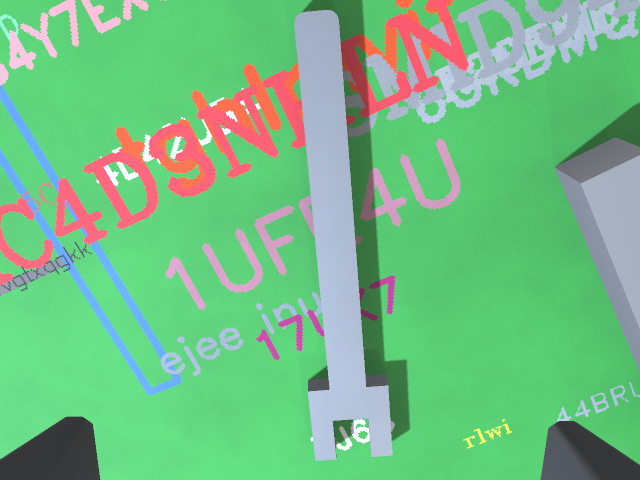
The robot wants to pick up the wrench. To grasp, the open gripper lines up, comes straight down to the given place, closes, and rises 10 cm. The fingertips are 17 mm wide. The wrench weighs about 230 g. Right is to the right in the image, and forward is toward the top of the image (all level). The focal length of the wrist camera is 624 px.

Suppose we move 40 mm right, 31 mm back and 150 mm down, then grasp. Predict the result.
A finger hits the wrench on the way in.
